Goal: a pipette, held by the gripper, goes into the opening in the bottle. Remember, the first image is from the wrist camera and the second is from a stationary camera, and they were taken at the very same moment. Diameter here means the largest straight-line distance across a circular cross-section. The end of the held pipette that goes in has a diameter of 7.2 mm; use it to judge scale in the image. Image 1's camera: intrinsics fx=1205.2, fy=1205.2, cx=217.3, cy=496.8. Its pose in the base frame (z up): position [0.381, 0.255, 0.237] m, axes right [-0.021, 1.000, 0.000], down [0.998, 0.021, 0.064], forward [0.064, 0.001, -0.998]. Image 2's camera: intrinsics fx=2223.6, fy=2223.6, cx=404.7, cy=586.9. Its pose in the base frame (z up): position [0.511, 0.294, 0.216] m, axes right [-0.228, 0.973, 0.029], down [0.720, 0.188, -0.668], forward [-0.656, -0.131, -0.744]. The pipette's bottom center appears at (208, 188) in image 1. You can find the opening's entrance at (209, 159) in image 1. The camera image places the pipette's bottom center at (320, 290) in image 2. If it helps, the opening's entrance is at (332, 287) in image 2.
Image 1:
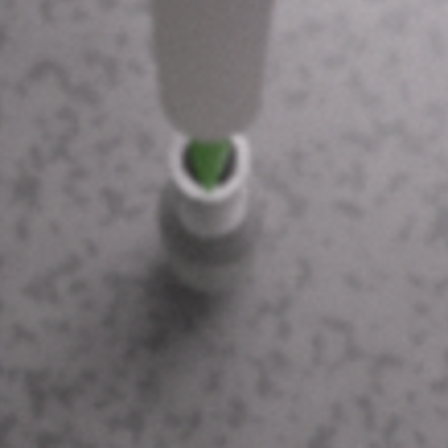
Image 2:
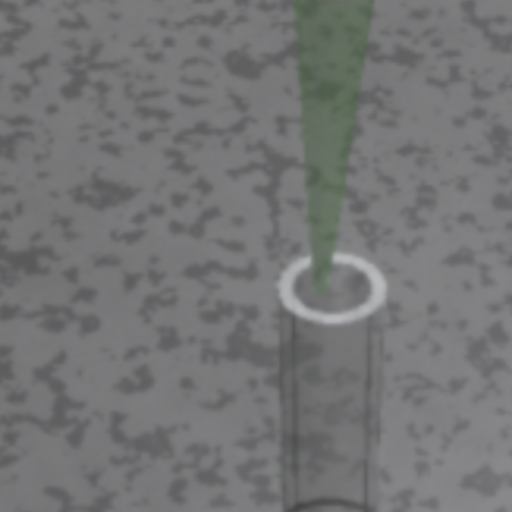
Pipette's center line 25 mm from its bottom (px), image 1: (209, 120)
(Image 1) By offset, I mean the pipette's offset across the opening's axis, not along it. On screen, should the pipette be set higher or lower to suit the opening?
higher
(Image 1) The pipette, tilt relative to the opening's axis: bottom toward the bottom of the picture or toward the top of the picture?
Down
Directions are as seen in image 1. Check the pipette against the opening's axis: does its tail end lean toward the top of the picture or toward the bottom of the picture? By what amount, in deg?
6° up
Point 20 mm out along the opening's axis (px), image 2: (333, 121)
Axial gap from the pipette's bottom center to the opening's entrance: 3 mm
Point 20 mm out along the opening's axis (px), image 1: (208, 122)
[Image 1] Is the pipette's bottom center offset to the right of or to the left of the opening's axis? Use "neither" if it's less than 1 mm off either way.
neither
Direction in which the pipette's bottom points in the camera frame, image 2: [-0.07, 0.74, 0.67]
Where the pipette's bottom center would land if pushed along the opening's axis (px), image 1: (208, 193)
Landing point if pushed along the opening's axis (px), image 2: (320, 317)
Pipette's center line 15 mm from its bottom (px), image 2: (326, 154)
